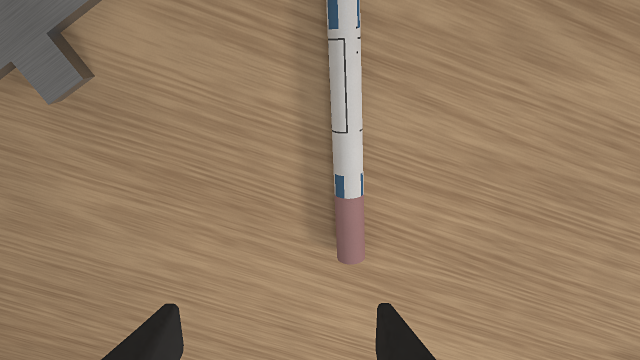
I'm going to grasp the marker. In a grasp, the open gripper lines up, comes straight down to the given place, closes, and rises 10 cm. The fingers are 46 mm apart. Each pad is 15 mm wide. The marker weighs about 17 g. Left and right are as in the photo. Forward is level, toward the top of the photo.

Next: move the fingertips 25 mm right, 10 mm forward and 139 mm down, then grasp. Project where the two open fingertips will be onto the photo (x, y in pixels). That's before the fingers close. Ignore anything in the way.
(305, 139) and (392, 139)

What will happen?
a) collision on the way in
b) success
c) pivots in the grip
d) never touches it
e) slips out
b

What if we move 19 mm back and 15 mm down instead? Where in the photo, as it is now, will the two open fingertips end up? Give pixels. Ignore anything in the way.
(204, 350) and (367, 350)

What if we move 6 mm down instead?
(188, 310) and (373, 310)

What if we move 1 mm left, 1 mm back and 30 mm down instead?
(207, 265) and (360, 264)

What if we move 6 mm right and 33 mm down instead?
(232, 255) and (381, 255)

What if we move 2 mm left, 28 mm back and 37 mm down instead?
(218, 323) and (354, 322)

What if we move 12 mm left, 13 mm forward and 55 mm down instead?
(190, 191) and (324, 190)
